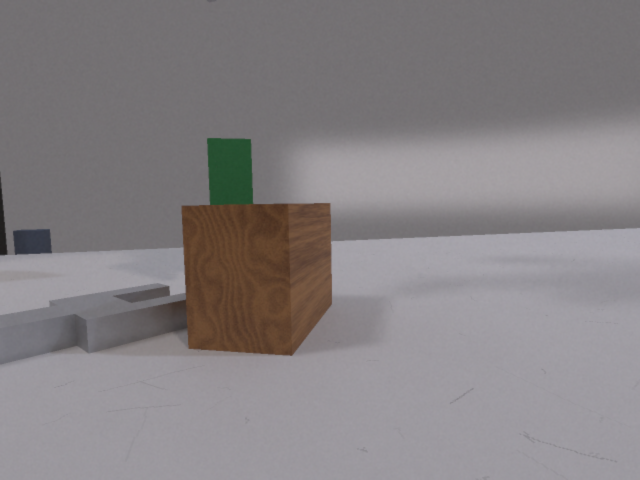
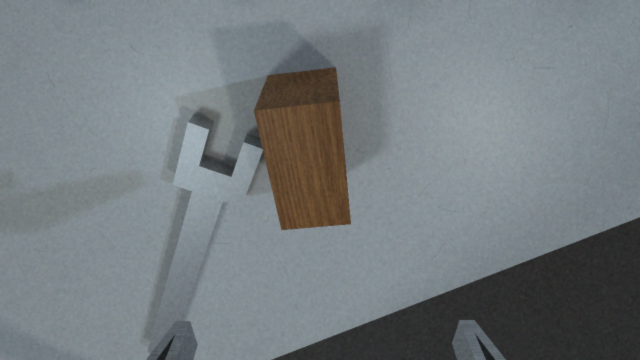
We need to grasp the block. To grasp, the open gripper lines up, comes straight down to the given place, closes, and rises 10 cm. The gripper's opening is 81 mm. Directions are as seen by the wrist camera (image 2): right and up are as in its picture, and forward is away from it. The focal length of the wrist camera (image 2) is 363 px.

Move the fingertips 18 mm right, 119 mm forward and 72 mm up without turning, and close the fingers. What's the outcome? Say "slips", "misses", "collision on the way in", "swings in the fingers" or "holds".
collision on the way in
